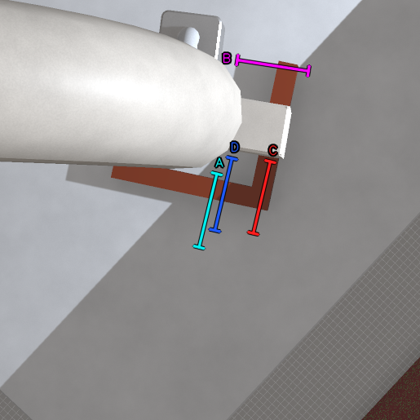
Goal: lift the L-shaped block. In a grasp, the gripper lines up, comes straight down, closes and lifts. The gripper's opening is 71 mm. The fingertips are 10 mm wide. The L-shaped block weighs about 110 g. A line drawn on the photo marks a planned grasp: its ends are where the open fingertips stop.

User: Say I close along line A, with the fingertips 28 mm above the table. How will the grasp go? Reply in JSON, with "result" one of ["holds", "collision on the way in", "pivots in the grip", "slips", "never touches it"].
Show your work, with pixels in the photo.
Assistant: Open fingertips: (199, 247) and (216, 173)
Way in: clear.
Between the pads: nothing. They close 5 mm short of it.
Answer: {"result": "never touches it"}
